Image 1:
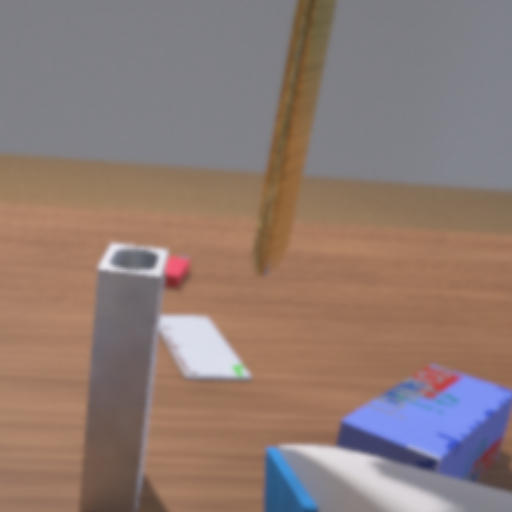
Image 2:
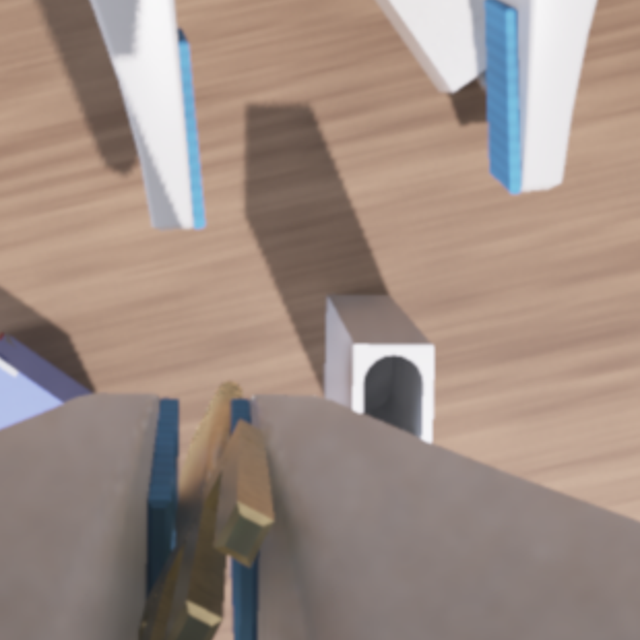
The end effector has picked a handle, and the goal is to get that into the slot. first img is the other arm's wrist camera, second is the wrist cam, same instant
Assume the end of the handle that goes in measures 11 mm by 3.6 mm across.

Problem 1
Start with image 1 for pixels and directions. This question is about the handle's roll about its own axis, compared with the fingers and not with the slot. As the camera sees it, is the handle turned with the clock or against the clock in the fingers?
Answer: with
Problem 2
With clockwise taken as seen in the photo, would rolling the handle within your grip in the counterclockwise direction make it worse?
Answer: No
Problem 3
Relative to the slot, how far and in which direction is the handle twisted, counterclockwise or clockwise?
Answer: It's twisted 27° clockwise.
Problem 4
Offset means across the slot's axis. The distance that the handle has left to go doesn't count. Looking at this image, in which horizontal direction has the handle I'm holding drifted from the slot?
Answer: To the right.
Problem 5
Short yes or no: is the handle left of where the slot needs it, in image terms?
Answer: No
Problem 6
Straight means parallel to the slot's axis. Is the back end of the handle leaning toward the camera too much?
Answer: Yes
